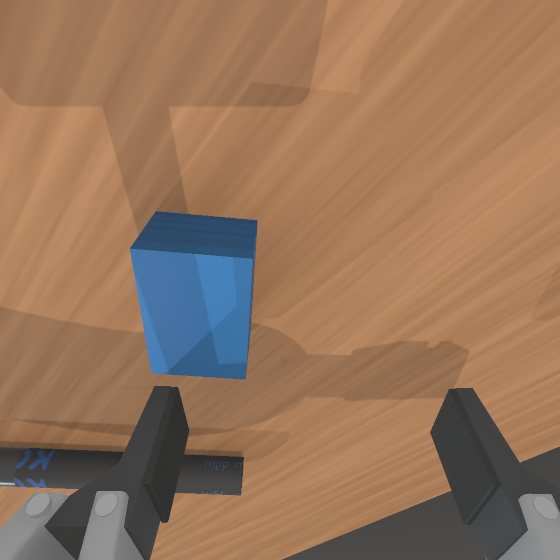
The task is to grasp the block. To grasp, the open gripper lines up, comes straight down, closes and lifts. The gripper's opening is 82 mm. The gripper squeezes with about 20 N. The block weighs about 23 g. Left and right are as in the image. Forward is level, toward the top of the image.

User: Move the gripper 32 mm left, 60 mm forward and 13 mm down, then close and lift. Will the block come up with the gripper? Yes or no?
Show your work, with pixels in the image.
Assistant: Open fingertips: (32, 223) and (353, 224)
Their height above the table: 9 mm
Way in: clear.
The fingers overlap it by 12 mm from their tips.
Width at the pads: 28 mm
Once gripped, the pads press on it head-on.
Weight: about 23 g
Center of mass: (202, 299), 19 mm horizontally from the middle of where it's gripped
The pads can hold that.
Answer: Yes
